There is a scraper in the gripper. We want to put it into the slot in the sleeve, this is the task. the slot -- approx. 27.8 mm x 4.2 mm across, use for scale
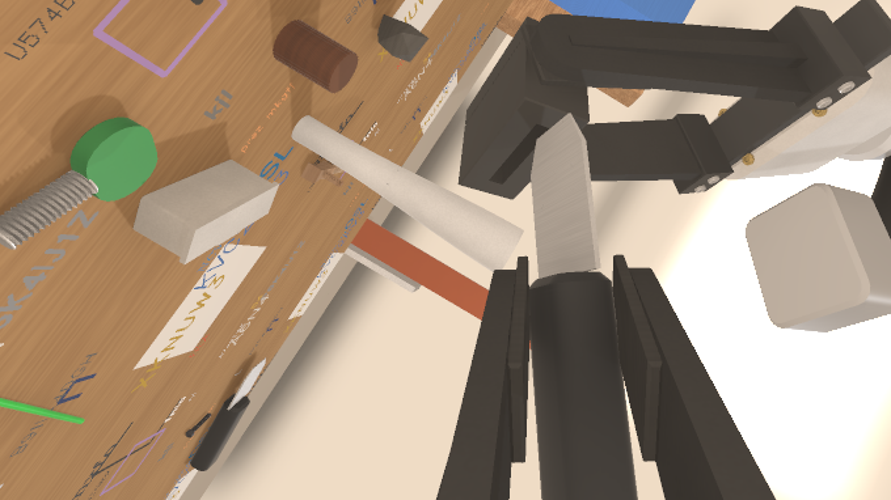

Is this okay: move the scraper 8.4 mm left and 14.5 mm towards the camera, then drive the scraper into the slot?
Not yet. That move goes the wrong way. Swing the scraper's rear end 5° left and 17° towards the camera, pivoting on its tip. Turn it 3° clockwise, as seen from its rear end. Shift the scraper 8.4 mm left and 14.5 mm away from the camera. Then slide it straight in.
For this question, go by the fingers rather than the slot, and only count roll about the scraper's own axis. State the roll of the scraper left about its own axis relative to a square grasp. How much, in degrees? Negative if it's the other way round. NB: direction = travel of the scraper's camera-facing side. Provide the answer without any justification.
-27
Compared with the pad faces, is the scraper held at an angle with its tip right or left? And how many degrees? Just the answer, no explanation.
Left, 4°
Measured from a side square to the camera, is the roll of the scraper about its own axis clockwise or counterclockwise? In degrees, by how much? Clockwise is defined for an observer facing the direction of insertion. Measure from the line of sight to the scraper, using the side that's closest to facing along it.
Clockwise, 29°
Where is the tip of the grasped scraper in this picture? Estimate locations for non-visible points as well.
(552, 127)
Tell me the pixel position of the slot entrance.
(518, 156)
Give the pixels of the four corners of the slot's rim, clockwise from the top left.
(536, 123), (552, 129), (502, 184), (488, 180)
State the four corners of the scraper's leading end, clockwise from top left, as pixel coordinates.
(536, 139), (568, 113), (570, 113), (538, 139)
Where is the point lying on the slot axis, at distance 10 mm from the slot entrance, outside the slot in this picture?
(516, 189)
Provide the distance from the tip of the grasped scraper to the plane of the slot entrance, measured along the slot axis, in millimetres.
2.1 mm
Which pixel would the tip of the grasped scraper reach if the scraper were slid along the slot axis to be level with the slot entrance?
(552, 120)
